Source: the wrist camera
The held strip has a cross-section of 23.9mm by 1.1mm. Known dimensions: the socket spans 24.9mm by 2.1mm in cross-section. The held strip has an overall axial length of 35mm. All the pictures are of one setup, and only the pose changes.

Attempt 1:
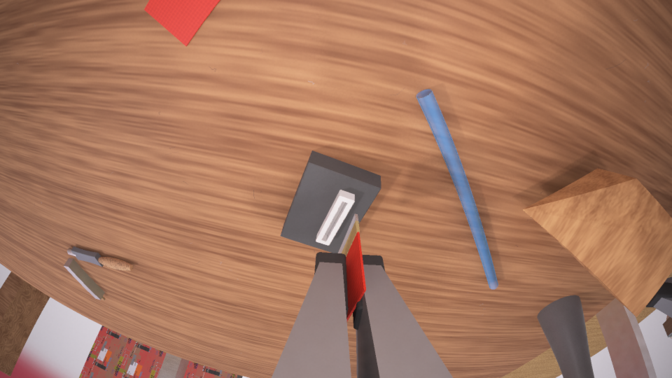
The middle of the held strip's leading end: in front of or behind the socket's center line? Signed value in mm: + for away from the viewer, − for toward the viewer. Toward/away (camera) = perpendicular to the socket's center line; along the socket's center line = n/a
-3

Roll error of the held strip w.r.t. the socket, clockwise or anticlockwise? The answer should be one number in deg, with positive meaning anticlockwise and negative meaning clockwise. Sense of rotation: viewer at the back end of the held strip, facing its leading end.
+4

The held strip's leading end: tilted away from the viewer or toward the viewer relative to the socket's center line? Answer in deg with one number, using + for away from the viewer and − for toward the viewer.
+8

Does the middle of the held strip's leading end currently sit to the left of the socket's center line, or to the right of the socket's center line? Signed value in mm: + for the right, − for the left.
+5
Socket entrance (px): (333, 223)
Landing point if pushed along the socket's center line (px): (347, 219)
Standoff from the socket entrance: 10 mm

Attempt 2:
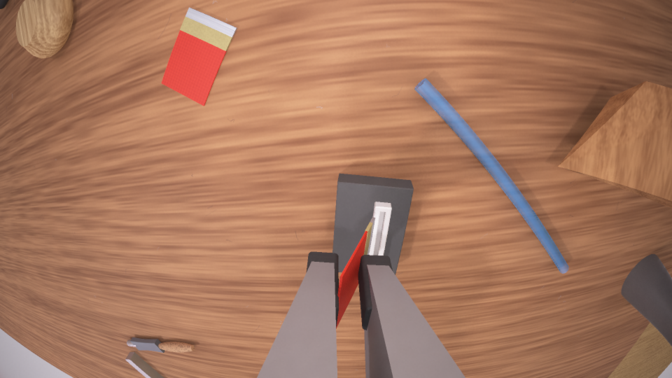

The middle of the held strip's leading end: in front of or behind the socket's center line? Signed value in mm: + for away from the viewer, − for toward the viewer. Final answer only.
-2

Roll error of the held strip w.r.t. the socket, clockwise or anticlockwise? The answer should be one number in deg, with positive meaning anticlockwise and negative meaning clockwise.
-1

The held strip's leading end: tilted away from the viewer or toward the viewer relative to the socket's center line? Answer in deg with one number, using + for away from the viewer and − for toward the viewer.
+3

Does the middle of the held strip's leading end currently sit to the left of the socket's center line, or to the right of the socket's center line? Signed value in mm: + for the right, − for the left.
-4
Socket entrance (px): (378, 239)
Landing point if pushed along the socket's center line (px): (369, 234)
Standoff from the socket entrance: 6 mm

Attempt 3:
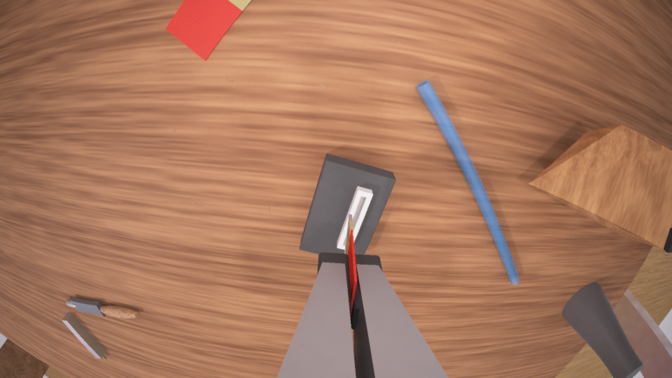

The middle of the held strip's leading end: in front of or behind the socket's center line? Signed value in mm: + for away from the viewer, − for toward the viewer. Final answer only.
+1

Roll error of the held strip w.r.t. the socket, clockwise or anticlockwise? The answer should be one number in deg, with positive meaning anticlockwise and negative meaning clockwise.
+12

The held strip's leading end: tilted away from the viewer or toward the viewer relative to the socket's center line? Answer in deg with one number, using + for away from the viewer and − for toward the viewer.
0

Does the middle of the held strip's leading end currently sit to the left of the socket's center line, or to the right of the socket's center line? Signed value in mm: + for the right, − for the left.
-3
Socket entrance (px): (354, 223)
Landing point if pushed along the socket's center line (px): (346, 224)
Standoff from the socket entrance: 12 mm

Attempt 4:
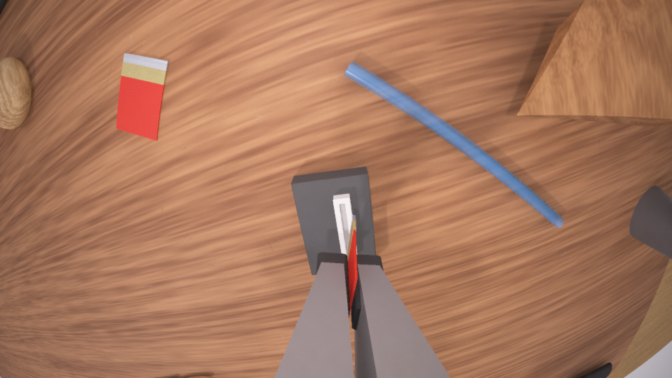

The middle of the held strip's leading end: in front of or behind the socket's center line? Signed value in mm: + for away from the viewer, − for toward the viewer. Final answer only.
+2

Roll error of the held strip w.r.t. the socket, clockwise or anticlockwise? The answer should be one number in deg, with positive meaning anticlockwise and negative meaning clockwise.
-15

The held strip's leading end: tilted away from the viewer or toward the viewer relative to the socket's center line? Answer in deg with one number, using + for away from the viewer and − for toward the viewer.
0

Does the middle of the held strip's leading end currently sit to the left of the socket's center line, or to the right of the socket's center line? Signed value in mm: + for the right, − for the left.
+1
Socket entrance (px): (346, 232)
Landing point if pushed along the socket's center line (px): (349, 235)
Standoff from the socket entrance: 4 mm

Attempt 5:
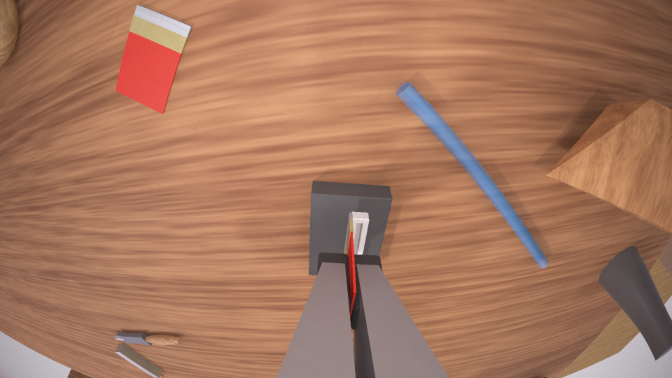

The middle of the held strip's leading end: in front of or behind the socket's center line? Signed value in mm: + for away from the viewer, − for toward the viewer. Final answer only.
-6

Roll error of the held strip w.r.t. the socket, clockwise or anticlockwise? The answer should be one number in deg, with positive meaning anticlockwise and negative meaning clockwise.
0

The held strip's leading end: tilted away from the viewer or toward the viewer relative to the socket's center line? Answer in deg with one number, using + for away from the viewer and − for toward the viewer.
0

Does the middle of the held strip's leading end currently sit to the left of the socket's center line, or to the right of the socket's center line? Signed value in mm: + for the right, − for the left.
-3
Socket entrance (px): (355, 247)
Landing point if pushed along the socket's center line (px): (347, 237)
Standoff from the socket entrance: 0 mm

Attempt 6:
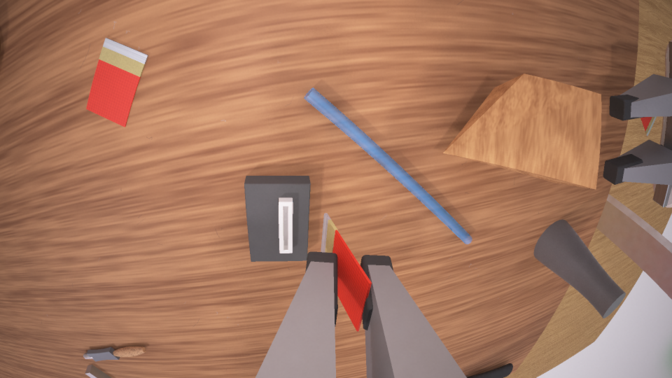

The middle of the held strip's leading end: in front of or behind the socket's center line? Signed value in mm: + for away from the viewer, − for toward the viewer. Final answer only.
-12

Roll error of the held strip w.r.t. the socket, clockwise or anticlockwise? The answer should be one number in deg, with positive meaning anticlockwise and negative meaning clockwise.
0

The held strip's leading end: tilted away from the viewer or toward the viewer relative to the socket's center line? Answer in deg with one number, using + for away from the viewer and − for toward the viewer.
-4

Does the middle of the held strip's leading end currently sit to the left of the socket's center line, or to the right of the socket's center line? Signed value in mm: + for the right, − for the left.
+15
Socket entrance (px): (285, 229)
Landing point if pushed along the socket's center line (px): (316, 204)
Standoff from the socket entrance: 25 mm

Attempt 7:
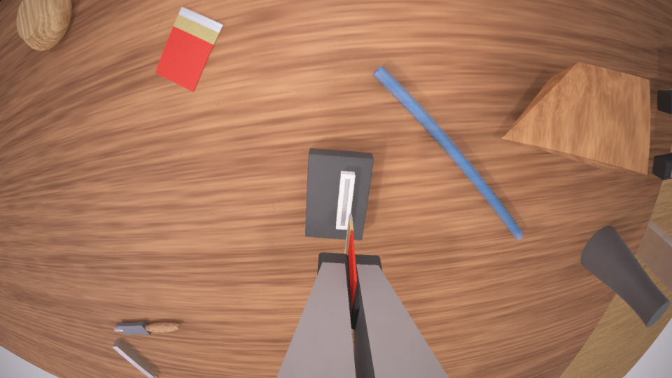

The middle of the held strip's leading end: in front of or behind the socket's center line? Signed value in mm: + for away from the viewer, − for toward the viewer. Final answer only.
0

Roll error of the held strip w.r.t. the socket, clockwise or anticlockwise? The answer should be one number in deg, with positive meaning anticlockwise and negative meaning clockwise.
0

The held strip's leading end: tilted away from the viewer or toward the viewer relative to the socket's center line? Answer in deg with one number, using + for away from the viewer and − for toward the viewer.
0

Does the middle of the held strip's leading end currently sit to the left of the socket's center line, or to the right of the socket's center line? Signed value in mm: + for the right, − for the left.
0
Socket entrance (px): (345, 203)
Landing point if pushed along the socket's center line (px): (345, 203)
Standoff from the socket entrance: 29 mm

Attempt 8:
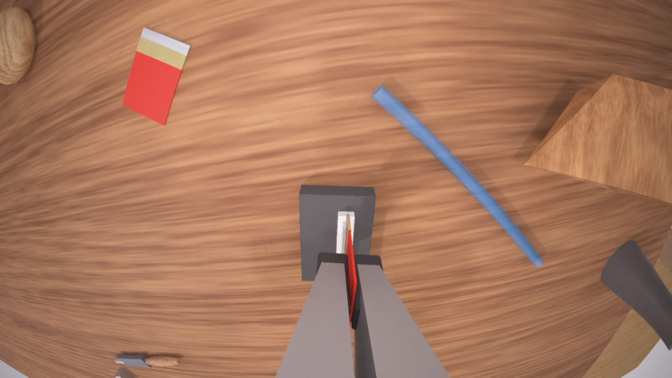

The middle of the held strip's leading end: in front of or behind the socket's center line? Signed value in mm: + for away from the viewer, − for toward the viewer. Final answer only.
-7

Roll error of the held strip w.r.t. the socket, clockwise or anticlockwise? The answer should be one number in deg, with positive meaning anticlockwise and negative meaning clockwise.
-1

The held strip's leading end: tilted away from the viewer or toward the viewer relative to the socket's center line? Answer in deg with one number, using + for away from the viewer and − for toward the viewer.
-1

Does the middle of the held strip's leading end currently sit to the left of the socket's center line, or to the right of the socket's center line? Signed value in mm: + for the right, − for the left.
0
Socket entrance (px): (344, 247)
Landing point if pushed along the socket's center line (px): (345, 234)
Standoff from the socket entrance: 4 mm
